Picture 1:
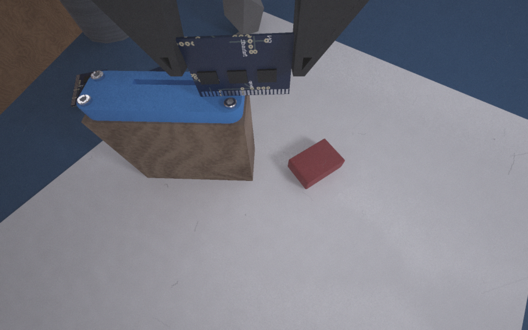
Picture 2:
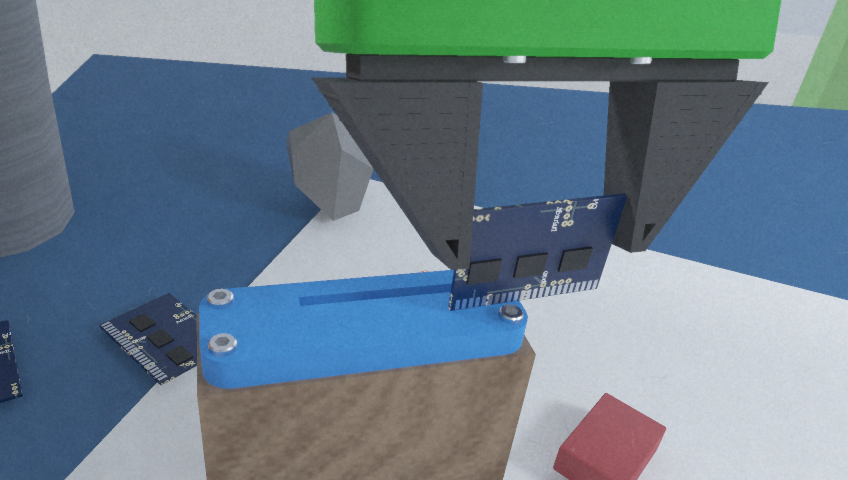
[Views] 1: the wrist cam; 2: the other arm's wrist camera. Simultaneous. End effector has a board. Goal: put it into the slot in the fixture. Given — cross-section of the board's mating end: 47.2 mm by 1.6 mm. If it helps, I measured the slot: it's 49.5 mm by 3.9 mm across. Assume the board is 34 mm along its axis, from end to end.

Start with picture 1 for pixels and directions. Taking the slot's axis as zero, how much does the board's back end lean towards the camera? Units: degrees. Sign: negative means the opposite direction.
3
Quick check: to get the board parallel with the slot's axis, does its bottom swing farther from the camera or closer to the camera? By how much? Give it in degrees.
closer, 3°
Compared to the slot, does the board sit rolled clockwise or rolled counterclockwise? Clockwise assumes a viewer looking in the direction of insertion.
counterclockwise
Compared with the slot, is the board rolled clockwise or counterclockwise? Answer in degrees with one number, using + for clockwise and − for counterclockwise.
-2
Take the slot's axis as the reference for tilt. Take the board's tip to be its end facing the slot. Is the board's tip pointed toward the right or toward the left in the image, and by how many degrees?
Toward the right, 2°
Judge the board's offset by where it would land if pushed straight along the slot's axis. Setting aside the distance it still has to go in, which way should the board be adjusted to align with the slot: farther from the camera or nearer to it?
Farther
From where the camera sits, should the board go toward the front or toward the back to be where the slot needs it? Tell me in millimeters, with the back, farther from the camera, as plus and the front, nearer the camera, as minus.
+22.4 mm
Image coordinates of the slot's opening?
x=176, y=82
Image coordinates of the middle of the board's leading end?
x=244, y=94
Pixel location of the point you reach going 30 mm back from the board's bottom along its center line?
x=235, y=43
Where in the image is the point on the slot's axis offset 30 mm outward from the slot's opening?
x=151, y=29
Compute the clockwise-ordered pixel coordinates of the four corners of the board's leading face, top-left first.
x=201, y=94, x=288, y=91, x=288, y=94, x=201, y=97
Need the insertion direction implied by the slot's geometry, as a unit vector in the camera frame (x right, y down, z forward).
[0.02, 0.45, 0.89]
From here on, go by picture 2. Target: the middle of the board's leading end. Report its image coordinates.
x=524, y=298
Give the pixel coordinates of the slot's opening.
x=386, y=293
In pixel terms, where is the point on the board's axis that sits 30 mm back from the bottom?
x=545, y=213
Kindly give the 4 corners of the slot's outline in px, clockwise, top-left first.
x=298, y=297, x=465, y=282, x=469, y=290, x=300, y=306
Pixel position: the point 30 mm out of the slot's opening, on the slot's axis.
x=394, y=203
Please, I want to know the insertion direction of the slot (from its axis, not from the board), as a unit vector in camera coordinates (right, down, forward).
[-0.10, 0.83, 0.55]
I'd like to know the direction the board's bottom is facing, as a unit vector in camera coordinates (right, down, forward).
[-0.09, 0.80, 0.60]
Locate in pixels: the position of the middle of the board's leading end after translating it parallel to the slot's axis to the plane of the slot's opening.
x=524, y=300
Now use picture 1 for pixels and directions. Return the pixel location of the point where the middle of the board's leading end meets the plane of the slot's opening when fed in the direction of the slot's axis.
x=244, y=95
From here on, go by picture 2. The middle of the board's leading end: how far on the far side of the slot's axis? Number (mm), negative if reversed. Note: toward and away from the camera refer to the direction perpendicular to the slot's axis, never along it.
7.8
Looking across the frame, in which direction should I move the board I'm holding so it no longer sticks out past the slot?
To the left.
